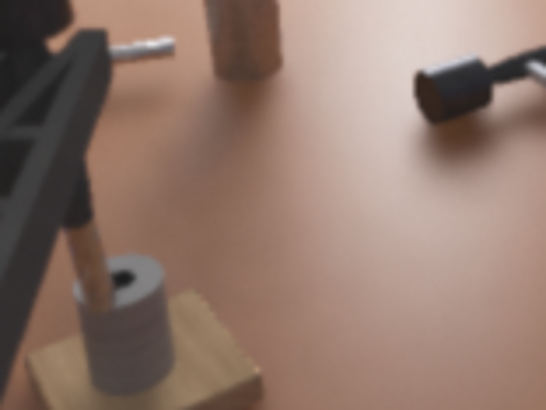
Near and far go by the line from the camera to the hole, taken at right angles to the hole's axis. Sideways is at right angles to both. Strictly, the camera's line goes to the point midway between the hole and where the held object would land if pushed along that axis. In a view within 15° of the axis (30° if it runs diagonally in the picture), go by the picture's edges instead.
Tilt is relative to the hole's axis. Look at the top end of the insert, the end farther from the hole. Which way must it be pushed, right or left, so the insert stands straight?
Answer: Right
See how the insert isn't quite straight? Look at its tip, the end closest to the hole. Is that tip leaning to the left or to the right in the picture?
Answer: Right
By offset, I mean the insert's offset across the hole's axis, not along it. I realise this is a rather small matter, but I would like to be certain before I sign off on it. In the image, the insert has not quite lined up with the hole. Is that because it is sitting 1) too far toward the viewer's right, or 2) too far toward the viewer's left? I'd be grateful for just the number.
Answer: 2
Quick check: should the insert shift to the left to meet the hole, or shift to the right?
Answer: It should shift to the right.
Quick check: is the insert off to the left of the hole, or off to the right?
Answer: It's off to the left.
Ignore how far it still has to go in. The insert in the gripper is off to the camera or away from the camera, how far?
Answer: To the camera, 5 mm.
